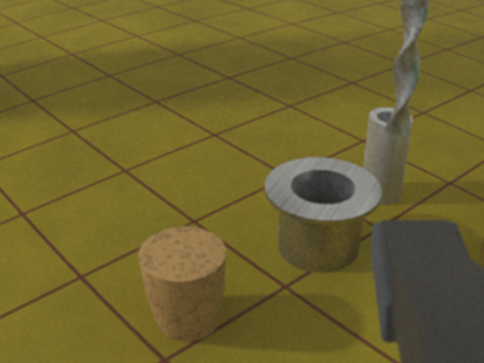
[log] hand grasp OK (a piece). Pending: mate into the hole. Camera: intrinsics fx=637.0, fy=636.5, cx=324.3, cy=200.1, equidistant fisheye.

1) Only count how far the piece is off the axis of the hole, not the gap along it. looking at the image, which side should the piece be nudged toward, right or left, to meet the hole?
left
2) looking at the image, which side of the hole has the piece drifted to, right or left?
right
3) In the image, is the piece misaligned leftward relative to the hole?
No
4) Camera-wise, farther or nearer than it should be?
Nearer
